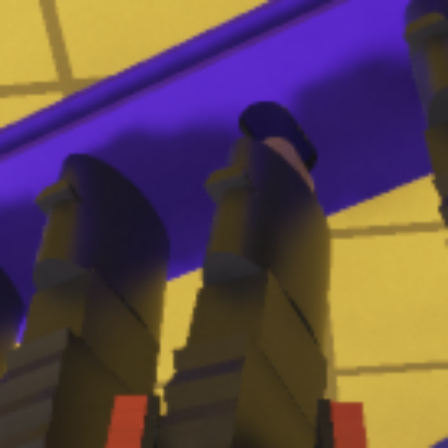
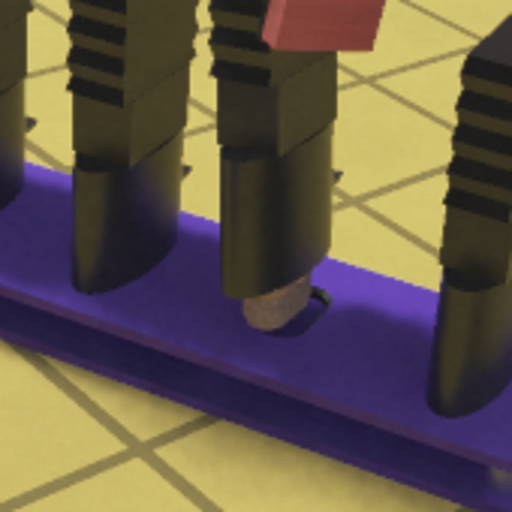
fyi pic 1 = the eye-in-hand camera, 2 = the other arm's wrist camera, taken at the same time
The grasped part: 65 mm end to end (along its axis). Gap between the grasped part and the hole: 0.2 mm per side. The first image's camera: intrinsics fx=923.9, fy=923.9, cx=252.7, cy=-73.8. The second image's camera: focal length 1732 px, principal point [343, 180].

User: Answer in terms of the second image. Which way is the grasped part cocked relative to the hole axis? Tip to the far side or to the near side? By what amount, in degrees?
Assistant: 6° to the near side
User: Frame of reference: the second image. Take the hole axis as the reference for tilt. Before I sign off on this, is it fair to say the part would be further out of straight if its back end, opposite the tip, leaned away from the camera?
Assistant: Yes
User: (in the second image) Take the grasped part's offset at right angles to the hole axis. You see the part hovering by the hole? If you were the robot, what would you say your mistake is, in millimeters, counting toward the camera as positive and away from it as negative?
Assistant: +4 mm
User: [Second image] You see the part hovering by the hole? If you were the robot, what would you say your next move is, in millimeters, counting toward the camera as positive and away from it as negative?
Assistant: -4 mm
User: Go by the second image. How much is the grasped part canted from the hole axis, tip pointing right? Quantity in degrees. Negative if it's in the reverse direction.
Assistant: 4
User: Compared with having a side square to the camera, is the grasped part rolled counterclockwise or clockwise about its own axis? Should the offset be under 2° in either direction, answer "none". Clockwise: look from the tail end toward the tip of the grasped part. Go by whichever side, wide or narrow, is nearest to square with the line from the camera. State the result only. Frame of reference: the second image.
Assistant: Clockwise
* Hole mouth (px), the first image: [278, 140]
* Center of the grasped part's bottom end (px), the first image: [286, 167]
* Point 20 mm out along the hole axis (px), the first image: [281, 233]
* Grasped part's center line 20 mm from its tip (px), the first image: [272, 263]
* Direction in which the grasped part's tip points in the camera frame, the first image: [0.13, -0.46, 0.88]
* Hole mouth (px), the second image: [294, 310]
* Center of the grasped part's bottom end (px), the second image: [277, 312]
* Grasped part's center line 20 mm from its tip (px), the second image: [277, 195]
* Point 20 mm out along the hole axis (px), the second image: [304, 202]
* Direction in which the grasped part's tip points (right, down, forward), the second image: [-0.02, 0.93, 0.38]
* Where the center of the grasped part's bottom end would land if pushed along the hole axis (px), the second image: [276, 321]
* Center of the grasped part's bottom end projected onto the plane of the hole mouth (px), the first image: [285, 160]
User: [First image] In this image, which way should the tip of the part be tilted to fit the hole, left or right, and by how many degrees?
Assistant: Left, 7 degrees
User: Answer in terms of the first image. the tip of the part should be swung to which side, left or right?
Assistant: left
